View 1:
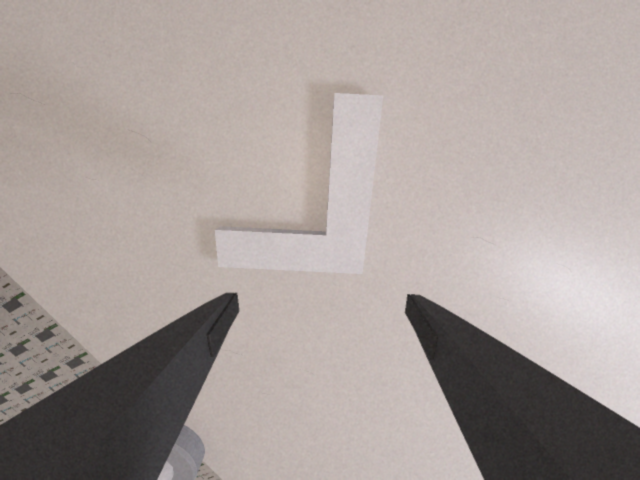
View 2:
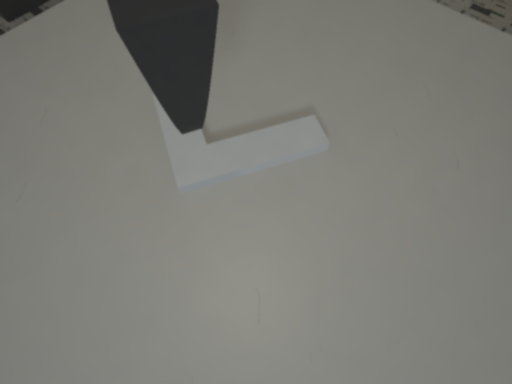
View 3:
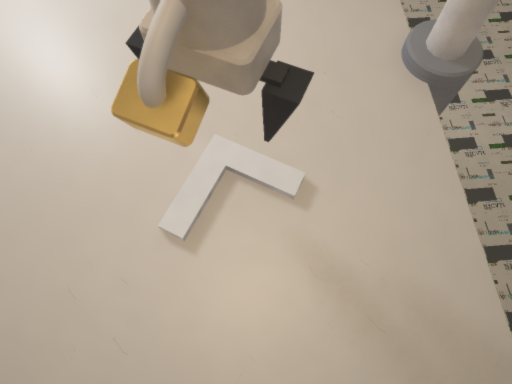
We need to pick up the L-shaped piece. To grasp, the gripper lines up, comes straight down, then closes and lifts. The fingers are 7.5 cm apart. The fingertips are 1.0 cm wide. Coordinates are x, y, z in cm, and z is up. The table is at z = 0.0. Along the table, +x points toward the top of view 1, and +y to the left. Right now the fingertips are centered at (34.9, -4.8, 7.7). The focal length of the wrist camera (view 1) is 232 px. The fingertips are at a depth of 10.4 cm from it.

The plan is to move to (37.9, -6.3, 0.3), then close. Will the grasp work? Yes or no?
Yes

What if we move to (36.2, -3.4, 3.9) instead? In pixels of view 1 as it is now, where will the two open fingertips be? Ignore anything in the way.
(235, 245) and (363, 246)

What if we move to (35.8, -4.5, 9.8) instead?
(207, 311) and (419, 313)
